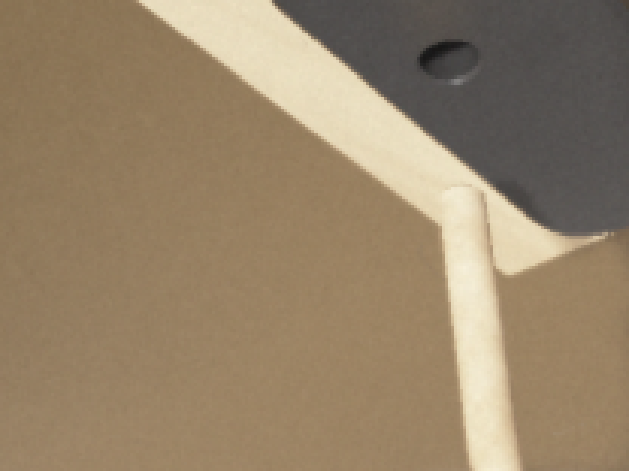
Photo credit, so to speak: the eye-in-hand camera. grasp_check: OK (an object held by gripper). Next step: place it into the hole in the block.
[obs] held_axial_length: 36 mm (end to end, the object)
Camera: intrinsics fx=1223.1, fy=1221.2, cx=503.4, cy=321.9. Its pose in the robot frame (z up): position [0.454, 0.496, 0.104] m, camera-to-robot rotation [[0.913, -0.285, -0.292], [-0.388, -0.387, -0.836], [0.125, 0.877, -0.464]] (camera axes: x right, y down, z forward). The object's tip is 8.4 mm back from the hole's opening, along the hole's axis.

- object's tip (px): [460, 192]
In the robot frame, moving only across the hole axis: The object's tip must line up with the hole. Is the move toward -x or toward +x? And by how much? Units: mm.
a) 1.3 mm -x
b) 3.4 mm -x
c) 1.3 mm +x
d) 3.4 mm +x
d
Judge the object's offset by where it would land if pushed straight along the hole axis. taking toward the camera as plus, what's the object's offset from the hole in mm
-8.1 mm
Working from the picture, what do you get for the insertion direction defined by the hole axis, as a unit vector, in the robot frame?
[0.00, 0.00, -1.00]
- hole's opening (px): [449, 63]
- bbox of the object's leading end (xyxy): [444, 183, 476, 201]
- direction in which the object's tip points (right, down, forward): [-0.13, -0.88, 0.46]
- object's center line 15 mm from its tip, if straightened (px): [479, 336]
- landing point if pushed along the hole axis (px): [451, 119]
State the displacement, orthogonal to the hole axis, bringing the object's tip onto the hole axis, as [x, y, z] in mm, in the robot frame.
[3.4, 7.4, 0.0]
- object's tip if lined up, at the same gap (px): [460, 139]
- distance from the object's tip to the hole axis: 8.1 mm
